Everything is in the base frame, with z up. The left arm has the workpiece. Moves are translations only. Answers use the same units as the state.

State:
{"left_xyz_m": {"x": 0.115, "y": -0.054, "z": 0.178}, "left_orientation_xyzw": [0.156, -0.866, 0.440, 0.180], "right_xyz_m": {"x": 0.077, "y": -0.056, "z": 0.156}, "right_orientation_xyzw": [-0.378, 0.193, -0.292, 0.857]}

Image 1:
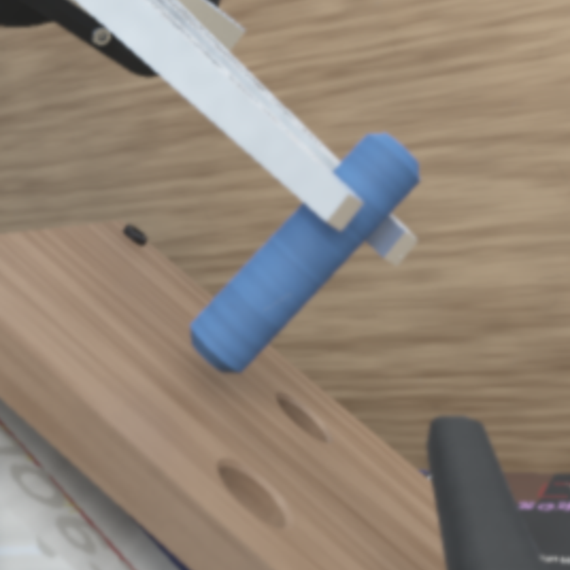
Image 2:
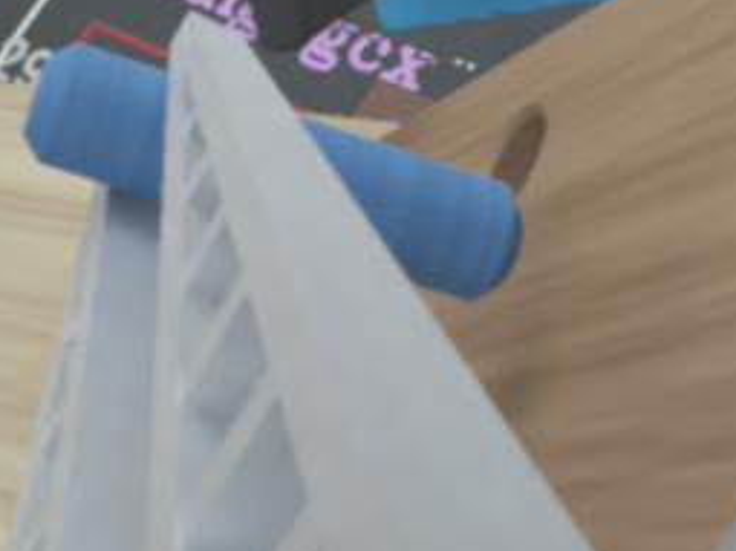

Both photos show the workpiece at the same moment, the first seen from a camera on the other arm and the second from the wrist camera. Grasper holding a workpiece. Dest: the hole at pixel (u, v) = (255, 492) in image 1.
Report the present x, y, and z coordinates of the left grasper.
{"x": 0.115, "y": -0.054, "z": 0.178}
